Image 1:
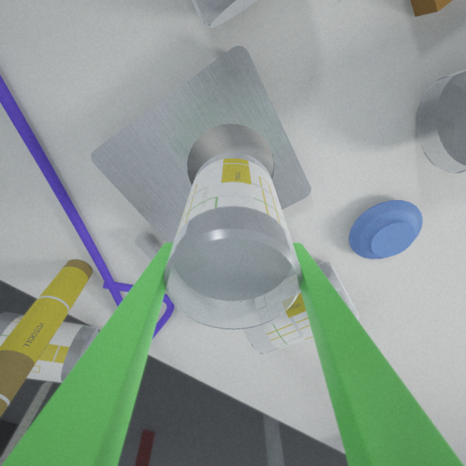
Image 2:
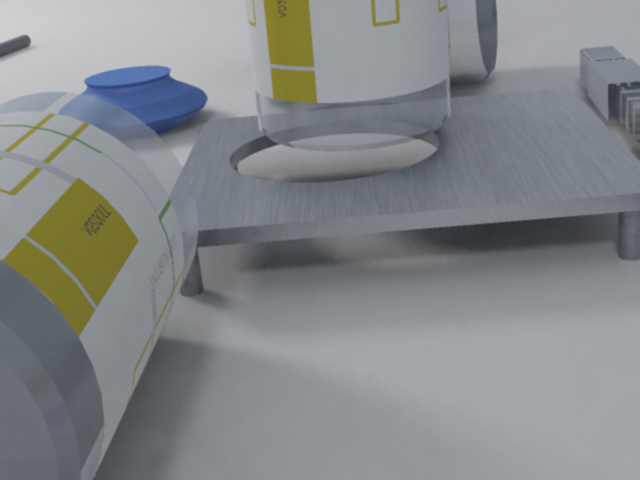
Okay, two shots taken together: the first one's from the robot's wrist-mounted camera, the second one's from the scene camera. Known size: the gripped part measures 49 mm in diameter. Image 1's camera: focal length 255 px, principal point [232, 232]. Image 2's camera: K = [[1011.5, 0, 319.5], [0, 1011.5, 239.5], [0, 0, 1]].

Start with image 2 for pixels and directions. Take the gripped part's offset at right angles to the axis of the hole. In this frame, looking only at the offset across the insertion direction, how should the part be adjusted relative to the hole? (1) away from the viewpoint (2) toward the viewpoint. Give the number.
2

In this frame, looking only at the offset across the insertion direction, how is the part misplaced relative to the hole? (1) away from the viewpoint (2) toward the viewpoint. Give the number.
1

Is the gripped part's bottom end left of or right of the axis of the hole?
Right

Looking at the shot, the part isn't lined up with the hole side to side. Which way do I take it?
Left

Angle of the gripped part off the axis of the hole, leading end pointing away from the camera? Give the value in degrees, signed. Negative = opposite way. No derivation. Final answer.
1
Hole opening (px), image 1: [230, 170]
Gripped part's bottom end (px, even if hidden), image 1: [233, 191]
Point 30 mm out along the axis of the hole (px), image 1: [231, 191]
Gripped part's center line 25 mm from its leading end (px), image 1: [233, 211]
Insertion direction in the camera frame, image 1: [-0.02, -0.56, 0.83]
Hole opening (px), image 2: [334, 148]
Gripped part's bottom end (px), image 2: [354, 124]
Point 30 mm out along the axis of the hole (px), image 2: [322, 26]
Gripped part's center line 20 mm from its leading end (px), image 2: [349, 47]
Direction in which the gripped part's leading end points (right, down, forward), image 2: [0.08, 0.93, 0.37]
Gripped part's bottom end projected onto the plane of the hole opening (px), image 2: [355, 134]
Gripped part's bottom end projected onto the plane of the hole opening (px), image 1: [232, 189]
